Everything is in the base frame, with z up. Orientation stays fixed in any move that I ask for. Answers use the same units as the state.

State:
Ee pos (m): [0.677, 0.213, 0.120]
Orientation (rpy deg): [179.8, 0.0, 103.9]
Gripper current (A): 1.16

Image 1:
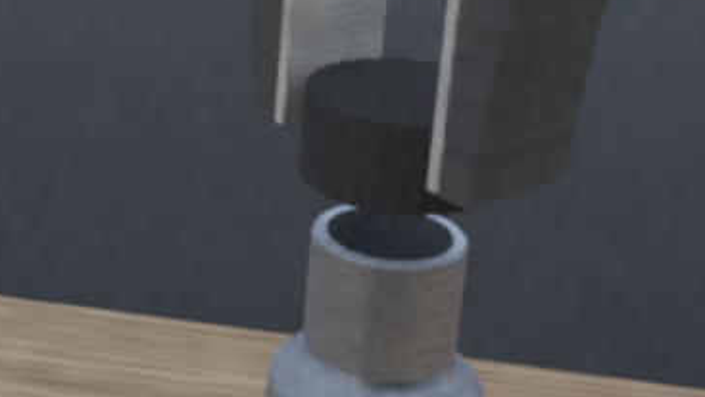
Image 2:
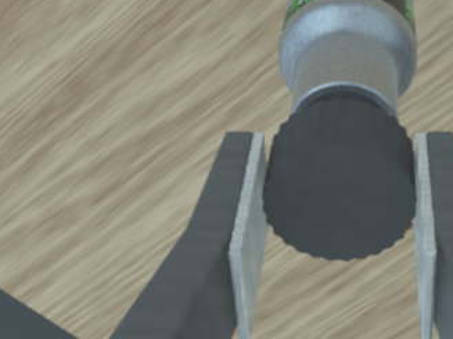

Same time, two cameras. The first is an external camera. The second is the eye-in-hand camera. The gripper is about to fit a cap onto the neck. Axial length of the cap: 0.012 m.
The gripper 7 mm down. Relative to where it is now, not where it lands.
[0.000, 0.000, -0.007]
